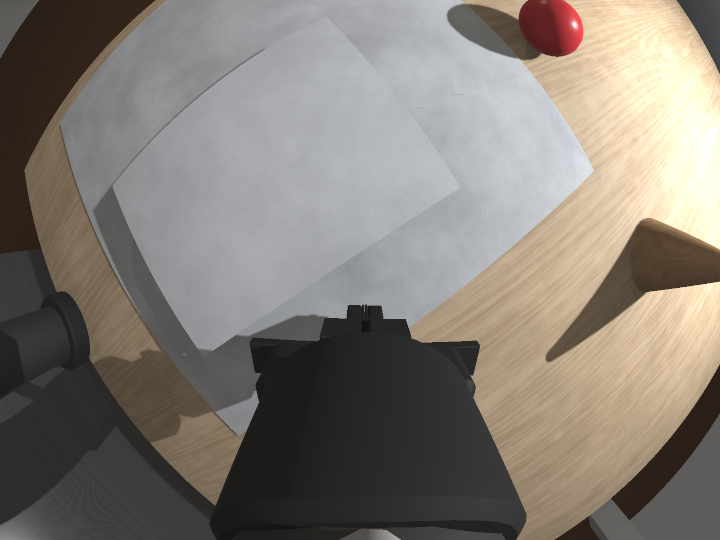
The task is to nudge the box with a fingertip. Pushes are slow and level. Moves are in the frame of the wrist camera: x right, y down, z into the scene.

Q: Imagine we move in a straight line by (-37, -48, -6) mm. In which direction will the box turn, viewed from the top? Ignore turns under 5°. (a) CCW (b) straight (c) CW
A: b

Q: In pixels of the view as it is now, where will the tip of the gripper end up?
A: (302, 239)

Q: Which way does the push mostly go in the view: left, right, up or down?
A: up

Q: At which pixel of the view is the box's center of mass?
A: (258, 179)

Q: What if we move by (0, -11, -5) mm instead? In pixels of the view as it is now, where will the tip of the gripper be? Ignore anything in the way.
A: (364, 300)

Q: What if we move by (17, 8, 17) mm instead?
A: (388, 324)

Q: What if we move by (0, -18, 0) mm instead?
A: (365, 288)

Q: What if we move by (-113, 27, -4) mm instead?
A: (200, 351)

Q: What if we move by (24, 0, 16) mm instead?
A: (398, 313)
